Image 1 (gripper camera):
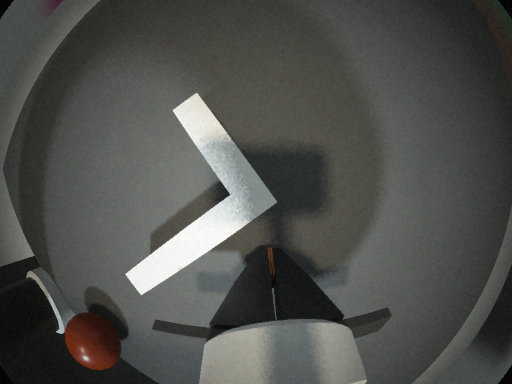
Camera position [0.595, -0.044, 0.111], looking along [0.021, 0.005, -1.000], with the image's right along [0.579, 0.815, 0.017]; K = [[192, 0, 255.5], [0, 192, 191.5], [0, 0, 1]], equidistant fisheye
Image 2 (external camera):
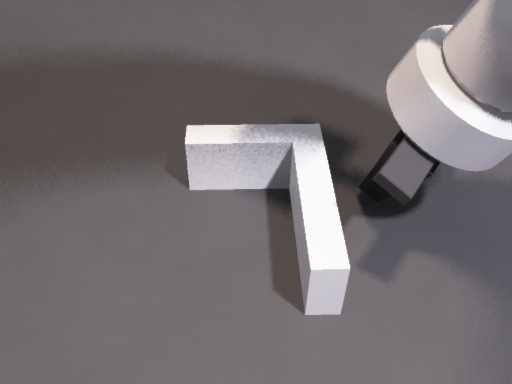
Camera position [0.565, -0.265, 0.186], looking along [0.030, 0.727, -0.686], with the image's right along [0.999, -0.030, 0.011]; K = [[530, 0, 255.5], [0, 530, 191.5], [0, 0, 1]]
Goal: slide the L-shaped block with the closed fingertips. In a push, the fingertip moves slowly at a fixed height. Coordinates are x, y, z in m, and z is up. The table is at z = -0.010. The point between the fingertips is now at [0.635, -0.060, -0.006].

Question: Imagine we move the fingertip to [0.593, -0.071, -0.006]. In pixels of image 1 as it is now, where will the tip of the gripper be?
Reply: [214, 211]

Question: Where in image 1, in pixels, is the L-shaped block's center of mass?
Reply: [203, 206]

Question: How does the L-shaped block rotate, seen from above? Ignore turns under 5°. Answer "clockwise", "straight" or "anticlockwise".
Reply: straight

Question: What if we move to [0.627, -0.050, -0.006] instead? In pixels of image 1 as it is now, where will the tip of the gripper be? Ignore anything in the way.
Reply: [275, 237]

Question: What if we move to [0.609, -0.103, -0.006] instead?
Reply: [192, 258]

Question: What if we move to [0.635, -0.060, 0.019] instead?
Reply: [273, 270]
